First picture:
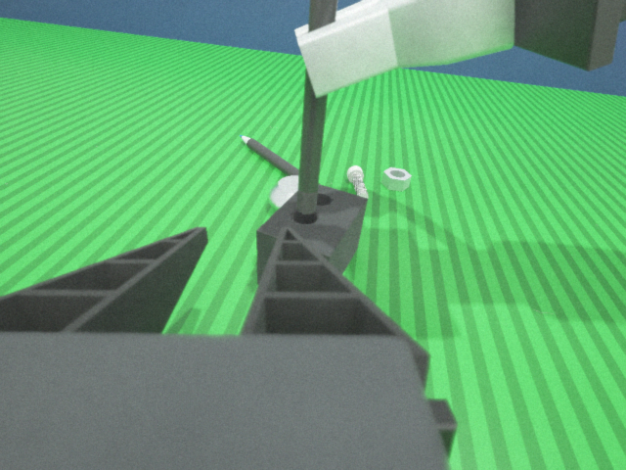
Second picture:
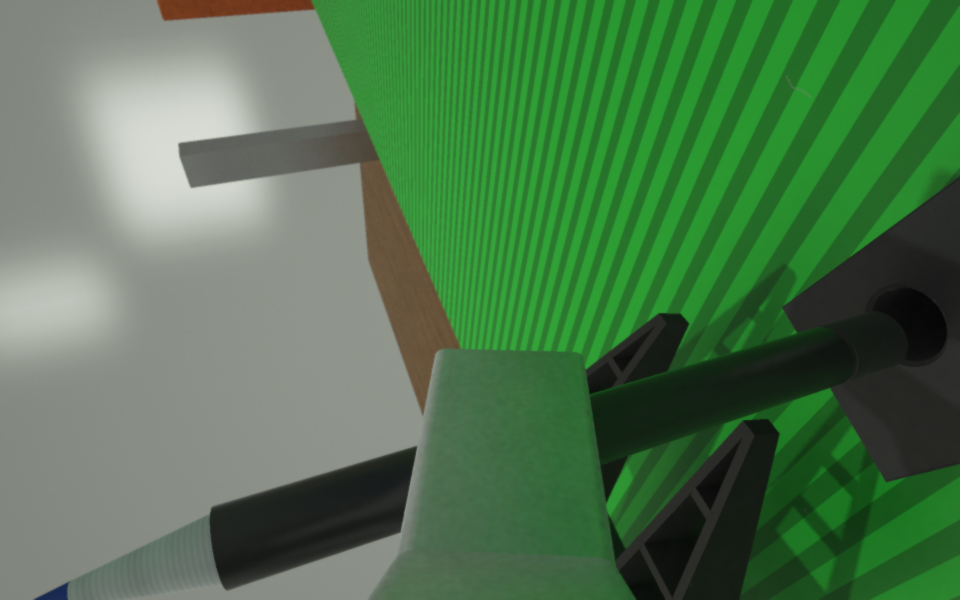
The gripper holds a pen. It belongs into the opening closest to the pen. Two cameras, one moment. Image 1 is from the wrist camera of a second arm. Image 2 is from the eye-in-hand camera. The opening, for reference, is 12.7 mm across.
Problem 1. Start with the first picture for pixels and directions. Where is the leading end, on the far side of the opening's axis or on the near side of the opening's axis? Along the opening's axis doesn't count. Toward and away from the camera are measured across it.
near side
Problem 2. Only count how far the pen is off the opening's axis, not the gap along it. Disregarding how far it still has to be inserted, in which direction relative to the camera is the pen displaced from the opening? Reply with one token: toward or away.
toward
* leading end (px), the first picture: (306, 210)
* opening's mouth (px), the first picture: (304, 216)
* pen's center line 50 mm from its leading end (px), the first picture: (314, 105)
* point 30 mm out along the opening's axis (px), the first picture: (309, 160)
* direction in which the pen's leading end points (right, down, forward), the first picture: [-0.08, 0.79, 0.61]
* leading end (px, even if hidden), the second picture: (883, 338)
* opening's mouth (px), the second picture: (903, 325)
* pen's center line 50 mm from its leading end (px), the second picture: (622, 420)
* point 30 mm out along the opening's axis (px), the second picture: (760, 370)
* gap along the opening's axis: 4.3 mm
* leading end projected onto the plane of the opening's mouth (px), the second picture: (902, 332)
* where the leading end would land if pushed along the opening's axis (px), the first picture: (305, 217)
